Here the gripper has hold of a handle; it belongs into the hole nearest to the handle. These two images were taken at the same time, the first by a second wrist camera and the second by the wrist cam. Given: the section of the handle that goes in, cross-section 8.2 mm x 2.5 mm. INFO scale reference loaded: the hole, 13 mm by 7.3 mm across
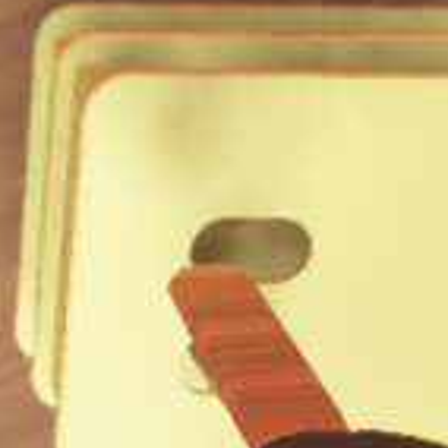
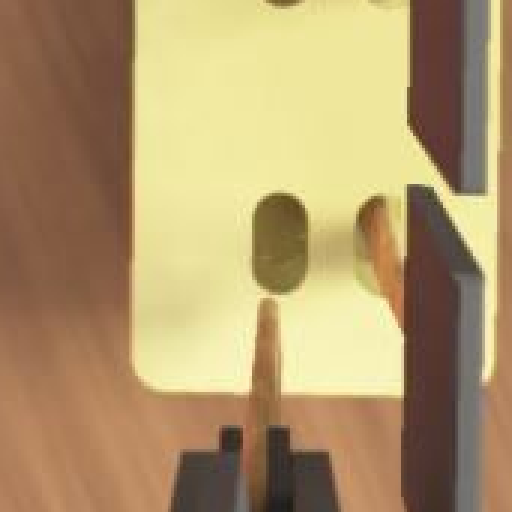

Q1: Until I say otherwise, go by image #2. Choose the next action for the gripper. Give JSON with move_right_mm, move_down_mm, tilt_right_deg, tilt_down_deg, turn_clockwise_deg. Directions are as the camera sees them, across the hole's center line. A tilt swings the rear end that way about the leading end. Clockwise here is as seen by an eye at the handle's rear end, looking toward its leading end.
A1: {"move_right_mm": 1.0, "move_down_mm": -7.4, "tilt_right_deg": 2, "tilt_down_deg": -3, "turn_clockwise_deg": 7}
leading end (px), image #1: (201, 272)
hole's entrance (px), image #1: (251, 250)
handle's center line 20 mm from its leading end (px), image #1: (242, 341)
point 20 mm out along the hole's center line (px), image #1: (304, 319)
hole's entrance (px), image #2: (279, 243)
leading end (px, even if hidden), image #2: (272, 322)
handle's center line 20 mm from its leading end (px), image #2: (267, 379)
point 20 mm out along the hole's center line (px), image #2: (281, 280)
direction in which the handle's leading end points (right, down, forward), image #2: [0.03, -0.06, 1.00]
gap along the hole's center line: 9.3 mm
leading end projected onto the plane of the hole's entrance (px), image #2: (272, 302)
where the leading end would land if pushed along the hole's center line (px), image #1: (181, 242)
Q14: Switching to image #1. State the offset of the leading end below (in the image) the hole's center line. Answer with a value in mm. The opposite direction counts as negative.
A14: -1.0
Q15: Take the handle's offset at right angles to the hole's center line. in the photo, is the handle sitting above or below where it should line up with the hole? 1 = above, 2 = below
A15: 1
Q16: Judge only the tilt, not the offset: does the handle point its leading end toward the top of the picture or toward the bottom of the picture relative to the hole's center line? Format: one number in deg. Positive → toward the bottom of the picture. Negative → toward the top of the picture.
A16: 1
